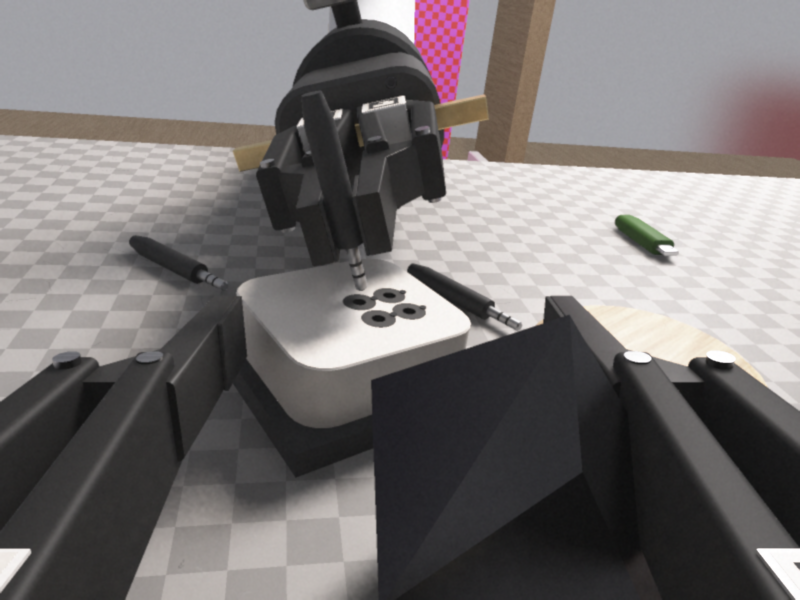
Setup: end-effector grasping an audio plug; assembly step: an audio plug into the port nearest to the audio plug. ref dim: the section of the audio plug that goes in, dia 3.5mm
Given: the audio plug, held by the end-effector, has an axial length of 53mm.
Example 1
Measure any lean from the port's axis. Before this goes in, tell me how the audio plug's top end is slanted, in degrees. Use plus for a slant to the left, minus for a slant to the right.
+17°
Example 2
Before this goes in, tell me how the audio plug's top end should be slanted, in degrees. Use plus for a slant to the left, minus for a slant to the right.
-17°
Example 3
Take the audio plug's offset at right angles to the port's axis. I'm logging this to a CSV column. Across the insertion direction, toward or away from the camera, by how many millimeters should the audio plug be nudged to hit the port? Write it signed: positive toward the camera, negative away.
3
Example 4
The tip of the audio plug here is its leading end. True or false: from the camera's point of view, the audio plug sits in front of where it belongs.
False
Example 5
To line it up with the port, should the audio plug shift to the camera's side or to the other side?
the camera's side
